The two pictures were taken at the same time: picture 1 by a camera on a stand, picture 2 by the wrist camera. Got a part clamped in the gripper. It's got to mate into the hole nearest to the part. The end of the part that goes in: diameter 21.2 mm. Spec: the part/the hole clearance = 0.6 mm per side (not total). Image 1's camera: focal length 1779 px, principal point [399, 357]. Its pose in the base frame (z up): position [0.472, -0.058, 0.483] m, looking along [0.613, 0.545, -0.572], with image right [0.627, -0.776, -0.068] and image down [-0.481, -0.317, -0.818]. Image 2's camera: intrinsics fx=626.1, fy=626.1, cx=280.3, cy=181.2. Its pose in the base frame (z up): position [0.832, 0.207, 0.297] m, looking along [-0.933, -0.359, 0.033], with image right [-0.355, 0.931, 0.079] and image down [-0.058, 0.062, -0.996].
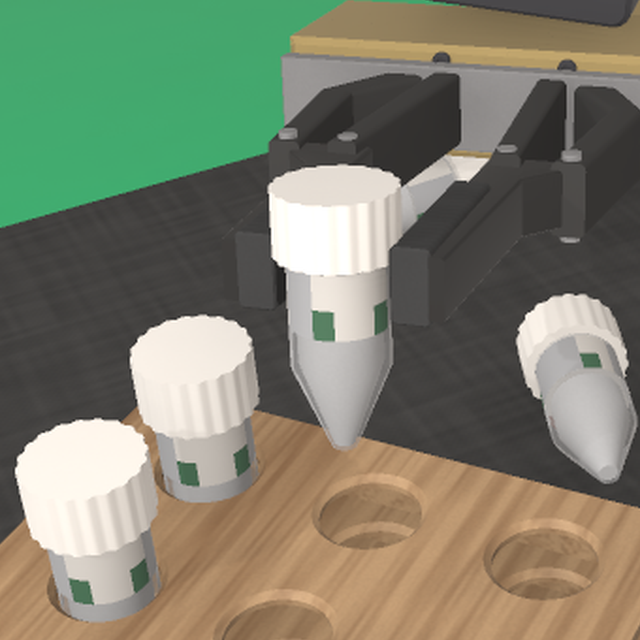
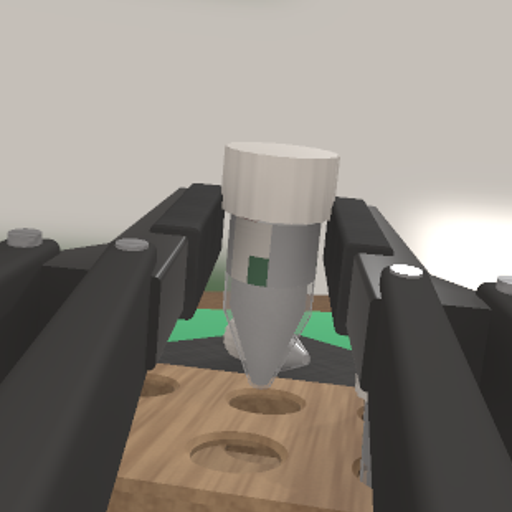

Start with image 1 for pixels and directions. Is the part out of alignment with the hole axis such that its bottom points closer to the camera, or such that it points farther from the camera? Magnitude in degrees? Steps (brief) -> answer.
If it were straight, the part would be seen about 52° from end-on
It's seen about 63° from end-on
Its tail end leans 63 - 52 = 11° farther from the camera, so its bottom points closer to the camera
Answer: 11 deg closer
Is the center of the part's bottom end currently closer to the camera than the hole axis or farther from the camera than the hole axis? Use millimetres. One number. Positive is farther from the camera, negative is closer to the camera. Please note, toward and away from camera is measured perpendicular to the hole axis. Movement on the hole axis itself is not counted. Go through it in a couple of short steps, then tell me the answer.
Image 1: bottom at [345, 444], hole at [370, 510]
Image 2: bottom at [259, 384], hole at [236, 450]
Let g be the gap along the axis, d the offset away from image 1's camera, and s the offset to the right in image 1
s ≈ -3.9 mm
In image 1 it looks 14.3 mm out along the axis: 0.77 g + 0.64 d = 14.3
In image 2 it looks 15.3 mm out along the axis: 0.93 g - 0.34 d - 0.13 s = 15.3
Solving: g = 16.7 mm, d = 2.2 mm
Answer: 2.2
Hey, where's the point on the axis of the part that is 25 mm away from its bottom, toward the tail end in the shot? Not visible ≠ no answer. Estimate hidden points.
[340, 336]
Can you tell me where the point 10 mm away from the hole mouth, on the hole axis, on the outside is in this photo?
[366, 474]
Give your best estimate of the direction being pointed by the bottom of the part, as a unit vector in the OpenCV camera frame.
[0.02, 0.91, 0.41]
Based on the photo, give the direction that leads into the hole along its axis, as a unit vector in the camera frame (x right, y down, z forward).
[0.07, 0.82, 0.57]
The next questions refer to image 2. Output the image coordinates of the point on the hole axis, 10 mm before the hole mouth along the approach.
[239, 409]
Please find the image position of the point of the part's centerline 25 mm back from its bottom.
[269, 286]
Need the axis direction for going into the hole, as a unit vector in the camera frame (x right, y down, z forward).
[-0.08, 1.00, -0.03]
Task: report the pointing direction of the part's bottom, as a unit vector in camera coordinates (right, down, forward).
[-0.10, 0.98, 0.16]
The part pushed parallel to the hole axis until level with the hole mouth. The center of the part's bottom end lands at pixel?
[254, 453]
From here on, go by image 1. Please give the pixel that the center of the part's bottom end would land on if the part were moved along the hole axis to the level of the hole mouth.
[351, 505]
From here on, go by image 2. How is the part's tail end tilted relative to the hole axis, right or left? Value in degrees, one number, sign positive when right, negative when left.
1
